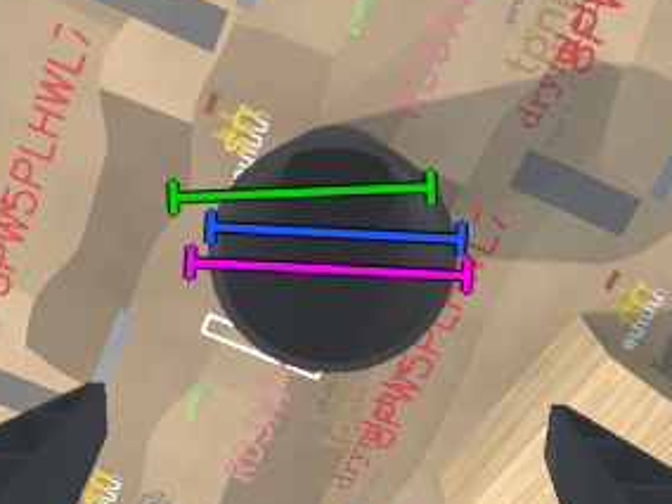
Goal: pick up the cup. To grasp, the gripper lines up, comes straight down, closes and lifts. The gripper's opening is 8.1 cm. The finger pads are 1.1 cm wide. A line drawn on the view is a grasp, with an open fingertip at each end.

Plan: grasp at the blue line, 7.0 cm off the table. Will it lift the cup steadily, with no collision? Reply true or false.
true
